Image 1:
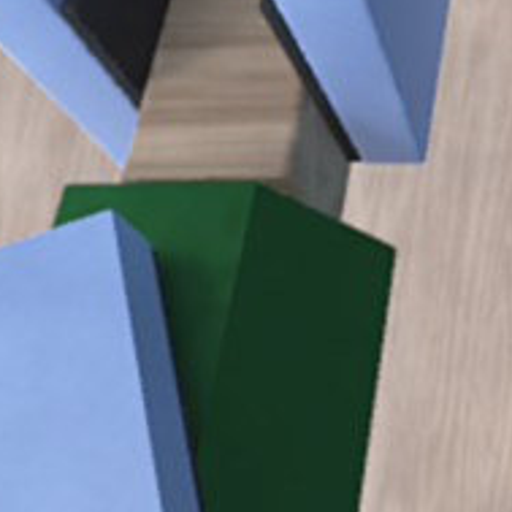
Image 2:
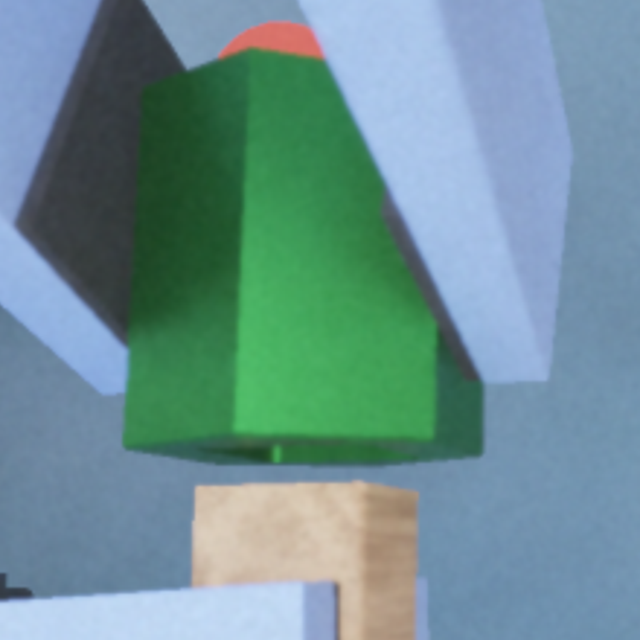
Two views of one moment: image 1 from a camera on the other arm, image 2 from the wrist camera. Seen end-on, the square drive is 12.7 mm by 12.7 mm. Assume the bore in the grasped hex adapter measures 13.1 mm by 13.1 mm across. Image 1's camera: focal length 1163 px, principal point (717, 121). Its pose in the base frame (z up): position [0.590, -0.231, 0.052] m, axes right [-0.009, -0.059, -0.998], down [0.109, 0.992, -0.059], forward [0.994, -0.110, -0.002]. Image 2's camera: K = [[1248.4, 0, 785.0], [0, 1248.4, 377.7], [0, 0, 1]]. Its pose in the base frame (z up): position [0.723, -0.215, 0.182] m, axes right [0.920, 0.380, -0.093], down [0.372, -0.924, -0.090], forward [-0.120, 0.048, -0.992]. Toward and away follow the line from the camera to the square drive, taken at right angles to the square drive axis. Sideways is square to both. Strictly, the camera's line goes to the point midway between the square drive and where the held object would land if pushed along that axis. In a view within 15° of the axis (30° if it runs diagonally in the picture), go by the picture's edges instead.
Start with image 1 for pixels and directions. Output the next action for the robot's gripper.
It's lined up and straight, so guide it straight on.
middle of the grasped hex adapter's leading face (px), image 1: (227, 248)
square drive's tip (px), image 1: (234, 216)
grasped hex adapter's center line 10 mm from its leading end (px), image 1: (198, 375)
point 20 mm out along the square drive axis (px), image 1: (175, 477)
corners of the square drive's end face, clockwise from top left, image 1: (114, 179), (286, 176), (340, 248), (187, 250)
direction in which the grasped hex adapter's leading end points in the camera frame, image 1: [-0.01, -0.86, 0.51]
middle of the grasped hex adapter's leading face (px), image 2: (314, 454)
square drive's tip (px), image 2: (313, 489)
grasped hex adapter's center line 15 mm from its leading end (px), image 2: (320, 265)
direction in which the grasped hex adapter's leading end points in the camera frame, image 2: [0.02, 0.99, -0.15]
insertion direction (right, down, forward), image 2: [0.02, 0.99, -0.15]
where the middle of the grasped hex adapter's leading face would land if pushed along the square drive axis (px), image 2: (313, 489)
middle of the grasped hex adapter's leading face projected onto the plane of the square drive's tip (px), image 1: (234, 216)
